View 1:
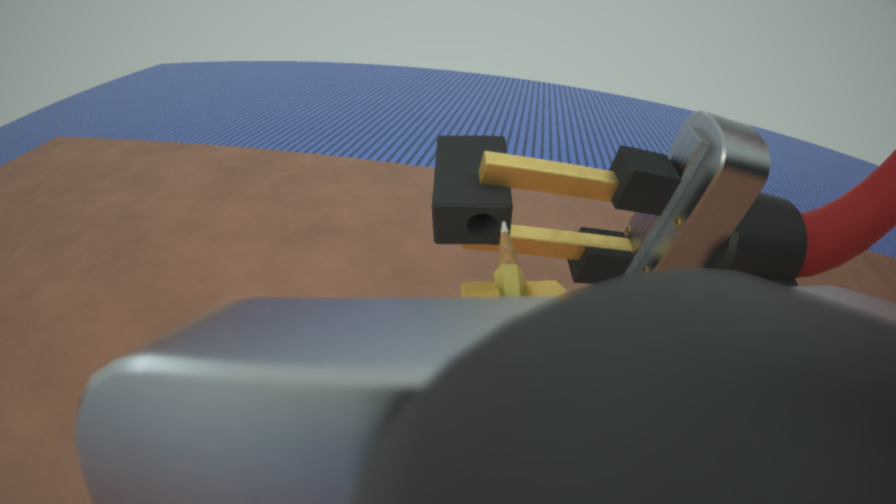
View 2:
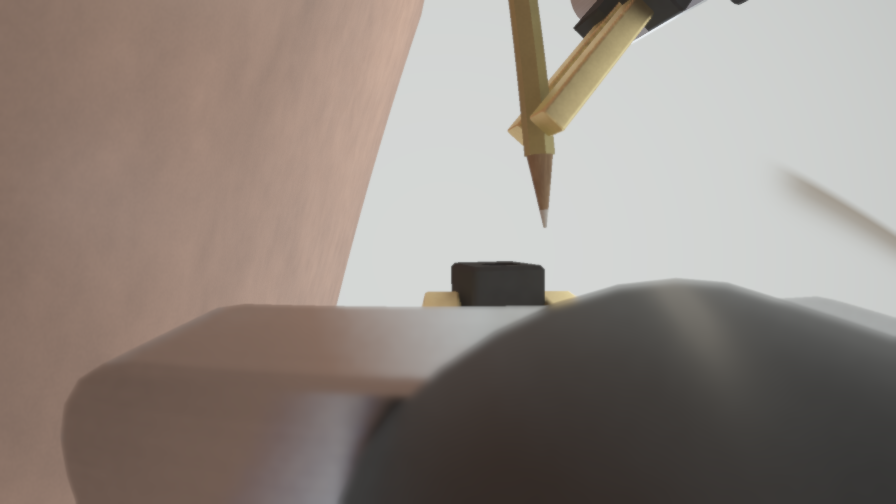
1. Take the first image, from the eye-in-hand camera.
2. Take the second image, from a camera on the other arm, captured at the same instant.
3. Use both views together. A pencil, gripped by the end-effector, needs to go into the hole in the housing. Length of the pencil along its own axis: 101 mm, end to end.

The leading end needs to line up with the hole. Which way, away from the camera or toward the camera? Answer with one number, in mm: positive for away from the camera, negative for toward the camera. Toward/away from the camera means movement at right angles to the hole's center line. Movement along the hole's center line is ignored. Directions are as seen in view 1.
12.1
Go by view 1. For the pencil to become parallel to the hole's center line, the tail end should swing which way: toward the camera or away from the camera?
Toward
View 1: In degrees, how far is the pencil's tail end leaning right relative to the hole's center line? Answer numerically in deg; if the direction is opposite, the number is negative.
1
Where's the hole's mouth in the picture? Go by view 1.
(482,225)
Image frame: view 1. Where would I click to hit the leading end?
(503,222)
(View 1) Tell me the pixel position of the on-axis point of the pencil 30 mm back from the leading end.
(509,287)
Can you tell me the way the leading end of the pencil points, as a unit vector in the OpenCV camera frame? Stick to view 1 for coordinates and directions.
[0.01, -0.78, 0.63]
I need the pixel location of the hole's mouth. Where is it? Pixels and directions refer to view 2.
(501,264)
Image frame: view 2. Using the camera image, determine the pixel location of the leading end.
(545,228)
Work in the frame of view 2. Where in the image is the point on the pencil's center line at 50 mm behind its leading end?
(532,77)
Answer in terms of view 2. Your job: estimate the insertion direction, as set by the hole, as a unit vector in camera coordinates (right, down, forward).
[0.01, 1.00, 0.04]
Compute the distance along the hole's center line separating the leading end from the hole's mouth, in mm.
11.7 mm
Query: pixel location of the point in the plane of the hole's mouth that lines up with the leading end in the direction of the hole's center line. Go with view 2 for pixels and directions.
(545,264)
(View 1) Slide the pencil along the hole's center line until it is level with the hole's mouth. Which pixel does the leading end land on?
(502,202)
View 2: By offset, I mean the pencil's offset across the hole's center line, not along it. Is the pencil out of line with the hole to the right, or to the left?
right
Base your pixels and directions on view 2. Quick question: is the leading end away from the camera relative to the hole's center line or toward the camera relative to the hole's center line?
Toward
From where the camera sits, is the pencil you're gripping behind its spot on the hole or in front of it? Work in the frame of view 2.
In front
